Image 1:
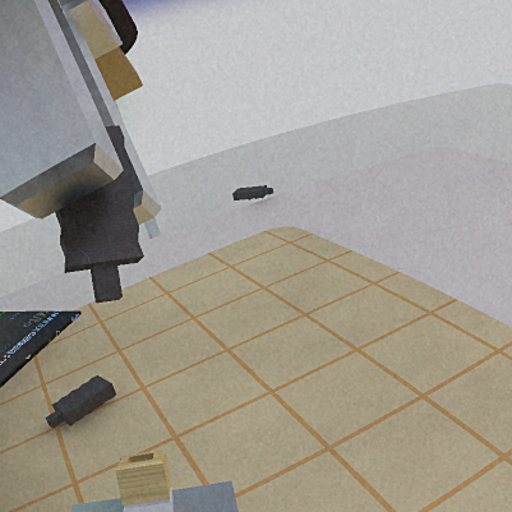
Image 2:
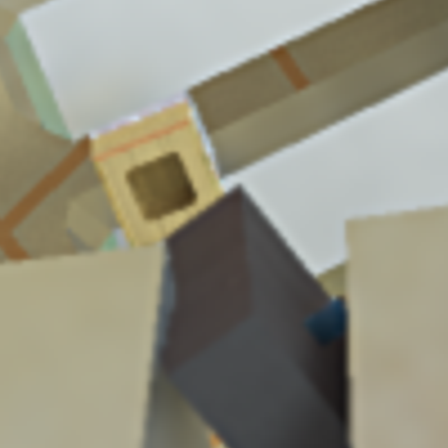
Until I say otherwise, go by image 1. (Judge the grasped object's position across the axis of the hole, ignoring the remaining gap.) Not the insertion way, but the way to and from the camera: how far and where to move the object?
5 mm farther from the camera

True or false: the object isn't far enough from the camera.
True

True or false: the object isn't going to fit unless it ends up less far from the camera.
False

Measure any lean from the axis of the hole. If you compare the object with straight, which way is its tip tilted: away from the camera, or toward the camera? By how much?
Toward the camera, 3 degrees

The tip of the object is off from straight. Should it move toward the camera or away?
away
